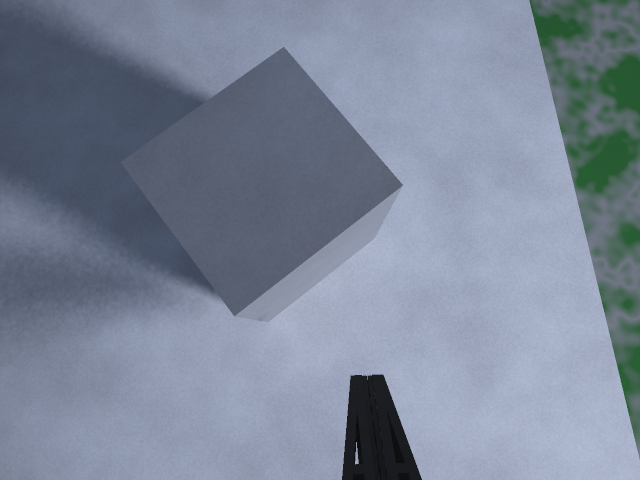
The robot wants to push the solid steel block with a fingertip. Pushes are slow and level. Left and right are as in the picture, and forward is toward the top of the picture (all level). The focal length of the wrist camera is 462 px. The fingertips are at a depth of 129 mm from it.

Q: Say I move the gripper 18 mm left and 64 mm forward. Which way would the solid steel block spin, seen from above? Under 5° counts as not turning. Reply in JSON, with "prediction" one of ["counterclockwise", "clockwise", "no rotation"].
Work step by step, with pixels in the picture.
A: The push goes from (366, 387) to (302, 169).
In the picture, it goes mostly up.
The center of mass is at (274, 208). Projected to the push's height, it's at (272, 202).
The push's line passes right of the center of mass.
Pushing up, right of the center of mass, turns it counterclockwise.
Answer: {"prediction": "counterclockwise"}

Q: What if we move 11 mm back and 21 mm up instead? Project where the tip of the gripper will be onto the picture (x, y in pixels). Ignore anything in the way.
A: (375, 447)
